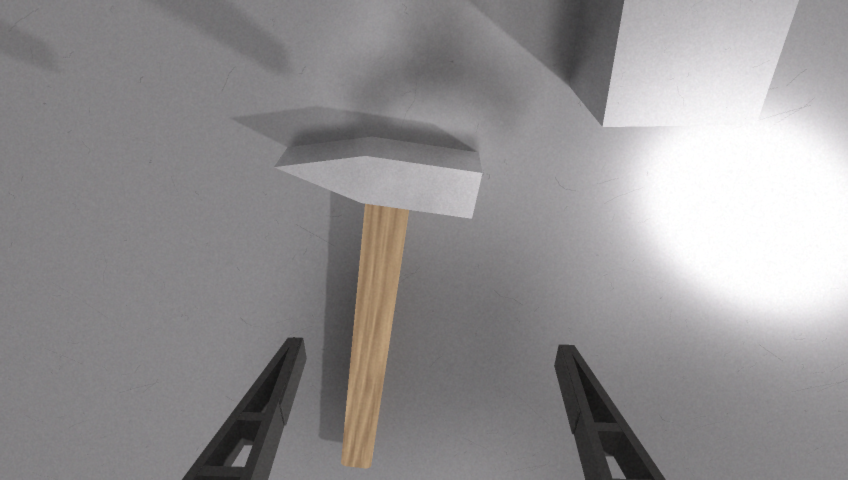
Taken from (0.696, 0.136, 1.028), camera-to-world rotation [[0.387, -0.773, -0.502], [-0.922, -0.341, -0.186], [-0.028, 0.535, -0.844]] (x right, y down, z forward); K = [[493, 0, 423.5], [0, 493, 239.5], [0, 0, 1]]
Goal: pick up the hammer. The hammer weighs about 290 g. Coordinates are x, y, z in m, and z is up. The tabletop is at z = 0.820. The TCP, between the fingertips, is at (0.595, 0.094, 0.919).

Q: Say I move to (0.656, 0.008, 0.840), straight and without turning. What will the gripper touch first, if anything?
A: Nothing

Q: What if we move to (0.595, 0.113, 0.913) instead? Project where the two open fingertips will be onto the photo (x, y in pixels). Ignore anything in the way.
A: (252, 316) and (500, 322)

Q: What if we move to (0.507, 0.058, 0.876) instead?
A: (351, 425) and (510, 430)
